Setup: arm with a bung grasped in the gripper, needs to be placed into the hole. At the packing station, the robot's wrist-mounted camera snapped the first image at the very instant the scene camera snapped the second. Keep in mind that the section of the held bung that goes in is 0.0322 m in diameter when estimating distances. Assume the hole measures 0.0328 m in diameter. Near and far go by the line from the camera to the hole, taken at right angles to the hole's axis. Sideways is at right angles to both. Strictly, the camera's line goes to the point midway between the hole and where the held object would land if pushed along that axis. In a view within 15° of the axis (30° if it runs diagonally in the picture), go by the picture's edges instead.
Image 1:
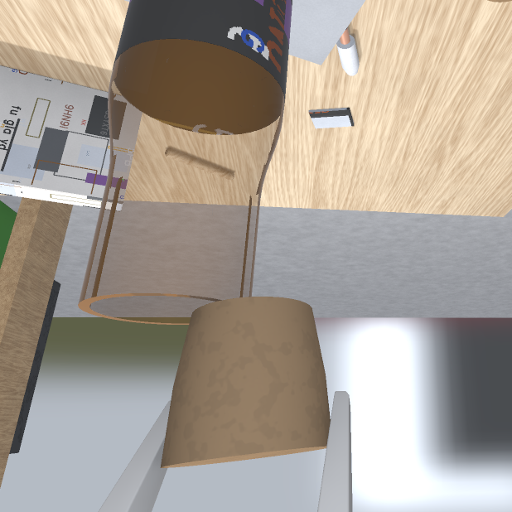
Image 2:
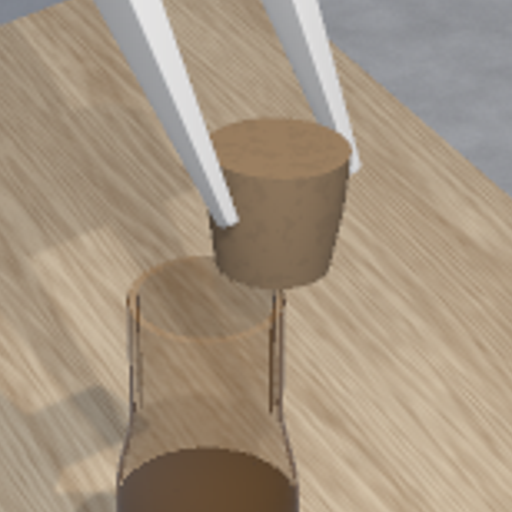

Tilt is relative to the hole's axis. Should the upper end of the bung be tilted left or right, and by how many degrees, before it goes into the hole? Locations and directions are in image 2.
Left, 2 degrees
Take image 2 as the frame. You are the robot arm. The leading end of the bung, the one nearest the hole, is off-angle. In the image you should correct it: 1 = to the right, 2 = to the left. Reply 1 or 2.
1
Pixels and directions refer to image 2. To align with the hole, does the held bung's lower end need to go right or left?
Left
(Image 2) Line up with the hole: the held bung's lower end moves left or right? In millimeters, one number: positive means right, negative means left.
-16
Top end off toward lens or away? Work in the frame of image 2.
away
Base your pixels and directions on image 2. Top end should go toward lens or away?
toward
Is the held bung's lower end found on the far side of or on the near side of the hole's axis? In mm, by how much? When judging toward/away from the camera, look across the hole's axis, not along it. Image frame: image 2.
13 mm to the far side
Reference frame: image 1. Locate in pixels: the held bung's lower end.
(253, 314)
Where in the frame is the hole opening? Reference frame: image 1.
(169, 311)
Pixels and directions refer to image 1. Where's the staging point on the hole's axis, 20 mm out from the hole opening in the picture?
(154, 401)
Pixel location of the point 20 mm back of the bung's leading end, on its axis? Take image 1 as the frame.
(252, 404)
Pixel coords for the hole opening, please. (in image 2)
(205, 298)
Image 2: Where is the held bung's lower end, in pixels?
(272, 262)
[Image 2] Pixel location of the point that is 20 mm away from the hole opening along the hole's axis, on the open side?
(205, 226)
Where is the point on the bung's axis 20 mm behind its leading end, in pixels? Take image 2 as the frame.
(276, 187)
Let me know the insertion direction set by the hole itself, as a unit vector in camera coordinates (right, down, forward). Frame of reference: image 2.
[0.06, 0.81, 0.58]
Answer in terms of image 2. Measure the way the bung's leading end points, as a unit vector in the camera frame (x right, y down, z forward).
[0.02, 0.87, 0.50]
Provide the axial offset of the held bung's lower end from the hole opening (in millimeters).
2
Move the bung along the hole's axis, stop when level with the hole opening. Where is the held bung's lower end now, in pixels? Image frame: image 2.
(272, 267)
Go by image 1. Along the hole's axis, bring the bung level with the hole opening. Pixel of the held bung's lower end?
(254, 307)
